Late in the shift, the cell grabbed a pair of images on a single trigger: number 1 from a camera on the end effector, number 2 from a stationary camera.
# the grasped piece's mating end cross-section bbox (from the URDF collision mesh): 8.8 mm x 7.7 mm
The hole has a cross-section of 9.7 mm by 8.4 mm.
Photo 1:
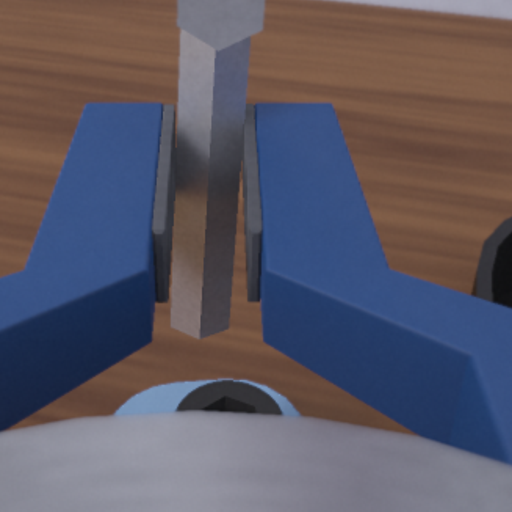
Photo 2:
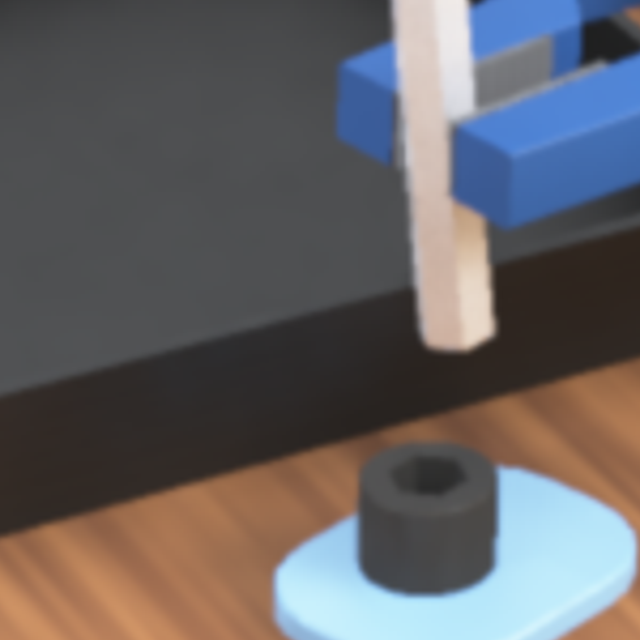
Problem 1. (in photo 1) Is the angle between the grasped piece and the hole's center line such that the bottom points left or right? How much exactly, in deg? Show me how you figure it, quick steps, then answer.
Bottom at (199,319)
30 mm back along its center line: (210,119)
If it were straight, that would be at (199,127)
The difference has a component of 10.7 px right
At about 8.62 px/mm, that's 10.7 / 8.62 = 1.2 mm
Its rear end leans asin(1.2 / 30) = 2° that way, so its bottom points left
=> Left, 2°
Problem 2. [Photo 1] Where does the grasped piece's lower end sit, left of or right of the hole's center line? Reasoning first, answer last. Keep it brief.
Bottom at (199,319), hole at (228,421)
Gap along the axis ≈ 20.7 mm
Pushed straight in, it lands at (199,424)
Its miss has a component of 29.0 px left
Scale that way ≈ 6.84 px/mm
Offset = 29.0 / 6.84 = 4.2 mm
=> Left
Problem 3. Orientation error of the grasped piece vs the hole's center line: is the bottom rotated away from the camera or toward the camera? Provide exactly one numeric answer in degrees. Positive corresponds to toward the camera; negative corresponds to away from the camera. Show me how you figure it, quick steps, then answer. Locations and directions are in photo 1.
Bottom at (199,319)
30 mm back along its center line: (210,119)
If it were straight, that would be at (199,127)
The difference has a component of 9.6 px away from the camera
At about 4.49 px/mm, that's 9.6 / 4.49 = 2.1 mm
Its rear end leans asin(2.1 / 30) = 4° that way, so its bottom points toward the camera
=> 4
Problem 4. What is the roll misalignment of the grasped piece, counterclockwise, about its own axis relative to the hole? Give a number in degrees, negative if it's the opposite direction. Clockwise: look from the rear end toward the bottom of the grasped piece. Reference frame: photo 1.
-6
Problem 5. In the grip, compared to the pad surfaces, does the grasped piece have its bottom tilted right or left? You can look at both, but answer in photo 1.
Left
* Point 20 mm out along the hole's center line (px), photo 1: (231,321)
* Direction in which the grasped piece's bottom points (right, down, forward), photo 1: [-0.05, 0.88, 0.47]
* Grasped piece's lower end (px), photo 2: (457,334)
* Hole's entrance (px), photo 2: (428,475)
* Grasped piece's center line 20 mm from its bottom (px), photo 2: (444,184)
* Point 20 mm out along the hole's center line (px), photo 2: (429,327)
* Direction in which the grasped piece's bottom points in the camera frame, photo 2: [0.01, 0.92, 0.39]
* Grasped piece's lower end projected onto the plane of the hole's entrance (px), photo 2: (455,487)
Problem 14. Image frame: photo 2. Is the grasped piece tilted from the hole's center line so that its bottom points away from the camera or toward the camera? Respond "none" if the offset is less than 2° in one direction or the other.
none
